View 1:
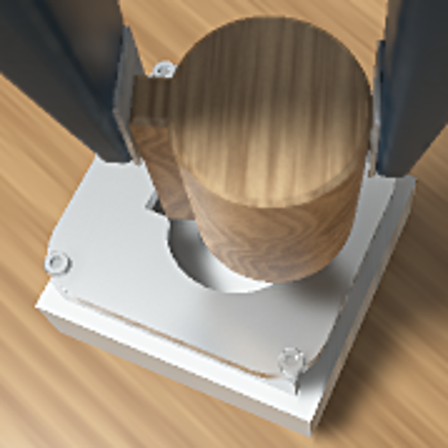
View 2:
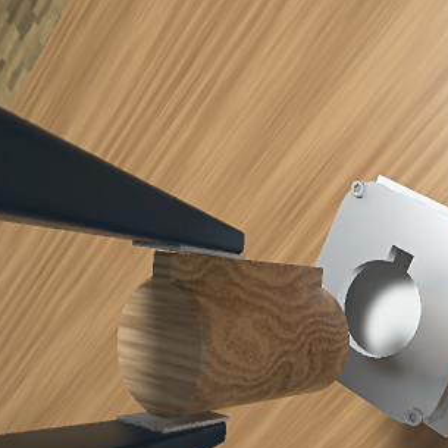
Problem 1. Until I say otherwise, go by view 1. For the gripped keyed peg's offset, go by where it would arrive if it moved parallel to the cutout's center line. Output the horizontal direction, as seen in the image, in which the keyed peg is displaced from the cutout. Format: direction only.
right
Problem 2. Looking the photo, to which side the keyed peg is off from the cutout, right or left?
Right
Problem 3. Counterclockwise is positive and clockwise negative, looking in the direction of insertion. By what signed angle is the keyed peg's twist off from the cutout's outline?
+20°
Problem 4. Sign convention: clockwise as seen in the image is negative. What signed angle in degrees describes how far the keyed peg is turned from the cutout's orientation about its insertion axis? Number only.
20
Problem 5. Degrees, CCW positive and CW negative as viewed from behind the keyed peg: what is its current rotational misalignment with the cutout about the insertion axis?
20°
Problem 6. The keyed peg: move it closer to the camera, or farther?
Farther
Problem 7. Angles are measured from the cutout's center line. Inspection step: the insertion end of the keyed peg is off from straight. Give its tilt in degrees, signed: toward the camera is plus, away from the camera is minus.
-5°
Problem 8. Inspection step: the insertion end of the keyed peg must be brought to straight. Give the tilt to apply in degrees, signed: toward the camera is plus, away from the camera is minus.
5°
